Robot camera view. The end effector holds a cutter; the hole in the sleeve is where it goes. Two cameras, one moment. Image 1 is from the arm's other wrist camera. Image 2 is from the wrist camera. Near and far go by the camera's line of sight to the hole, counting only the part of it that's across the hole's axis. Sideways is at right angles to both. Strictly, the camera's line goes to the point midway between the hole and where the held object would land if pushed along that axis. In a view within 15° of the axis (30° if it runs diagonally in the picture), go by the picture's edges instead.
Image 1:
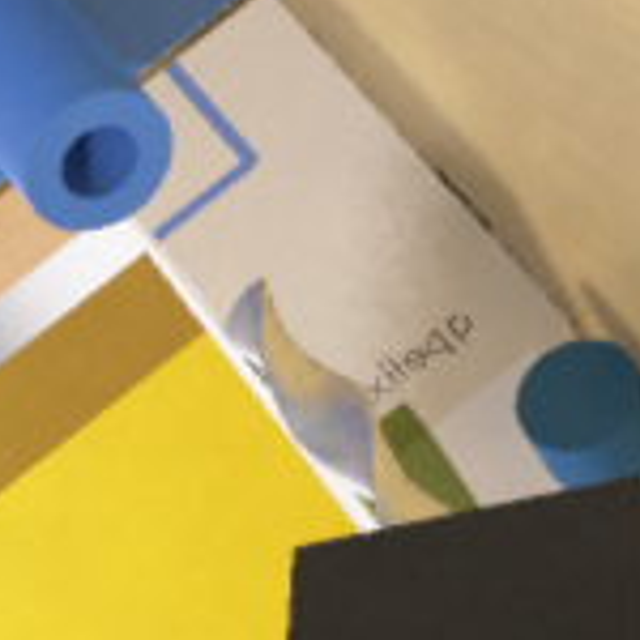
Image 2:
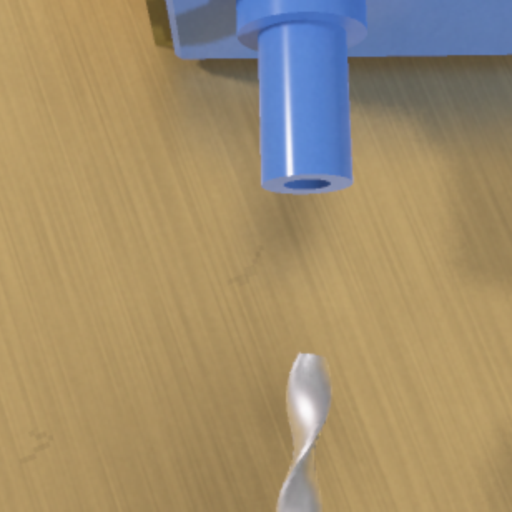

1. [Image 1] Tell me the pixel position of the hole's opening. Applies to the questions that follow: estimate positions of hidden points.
(99, 162)

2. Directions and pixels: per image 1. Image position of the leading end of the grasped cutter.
(245, 311)

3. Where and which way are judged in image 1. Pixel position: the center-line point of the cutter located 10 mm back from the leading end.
(351, 439)

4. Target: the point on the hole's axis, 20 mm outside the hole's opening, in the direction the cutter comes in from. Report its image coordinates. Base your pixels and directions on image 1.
(274, 373)

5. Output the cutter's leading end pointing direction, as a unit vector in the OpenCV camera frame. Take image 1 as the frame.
[-0.54, -0.64, 0.54]

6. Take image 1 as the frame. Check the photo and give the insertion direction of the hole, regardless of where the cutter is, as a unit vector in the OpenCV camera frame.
[-0.51, -0.58, 0.64]

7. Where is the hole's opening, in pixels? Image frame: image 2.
(307, 184)

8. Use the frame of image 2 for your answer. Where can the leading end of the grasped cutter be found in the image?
(312, 355)

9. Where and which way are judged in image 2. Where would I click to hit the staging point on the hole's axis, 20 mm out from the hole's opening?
(314, 407)

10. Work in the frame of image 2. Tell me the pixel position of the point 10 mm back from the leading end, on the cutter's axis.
(302, 472)

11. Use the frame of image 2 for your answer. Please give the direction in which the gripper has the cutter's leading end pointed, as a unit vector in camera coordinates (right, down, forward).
[0.08, -0.96, 0.28]

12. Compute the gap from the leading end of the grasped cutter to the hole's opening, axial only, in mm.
15.5

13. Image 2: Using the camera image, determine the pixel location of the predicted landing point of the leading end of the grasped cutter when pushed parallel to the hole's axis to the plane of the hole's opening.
(306, 186)

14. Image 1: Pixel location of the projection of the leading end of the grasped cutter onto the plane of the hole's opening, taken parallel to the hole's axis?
(112, 152)

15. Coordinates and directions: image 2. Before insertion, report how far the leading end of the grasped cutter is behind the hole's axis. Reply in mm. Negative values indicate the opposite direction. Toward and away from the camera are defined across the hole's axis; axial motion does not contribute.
0.8

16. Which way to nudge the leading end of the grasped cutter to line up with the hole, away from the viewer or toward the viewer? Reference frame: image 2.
toward

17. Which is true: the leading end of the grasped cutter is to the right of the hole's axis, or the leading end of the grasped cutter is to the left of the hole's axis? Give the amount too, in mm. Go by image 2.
0.1 mm left

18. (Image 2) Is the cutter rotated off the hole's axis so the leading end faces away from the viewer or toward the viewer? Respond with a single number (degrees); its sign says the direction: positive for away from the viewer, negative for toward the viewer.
0.6

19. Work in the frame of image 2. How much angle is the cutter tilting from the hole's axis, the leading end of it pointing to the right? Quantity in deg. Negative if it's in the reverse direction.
6.9
